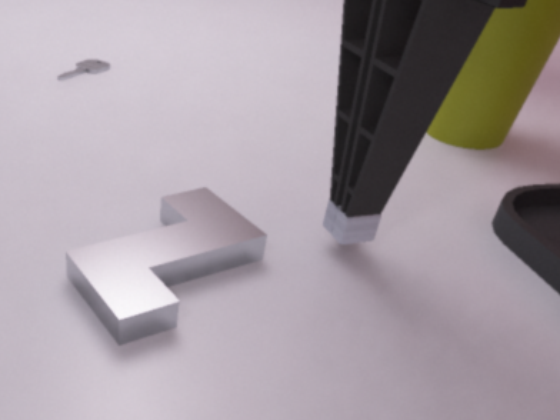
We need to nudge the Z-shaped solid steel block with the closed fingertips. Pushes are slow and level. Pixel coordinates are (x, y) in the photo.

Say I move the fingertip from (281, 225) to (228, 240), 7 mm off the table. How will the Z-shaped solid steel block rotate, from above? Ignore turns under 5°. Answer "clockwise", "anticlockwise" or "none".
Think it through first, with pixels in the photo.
In the photo, it goes mostly left.
The center of mass is at (168, 255).
The push's line passes through the center of mass.
Pushing left, through the center of mass, slides it with almost no turn.
Answer: none
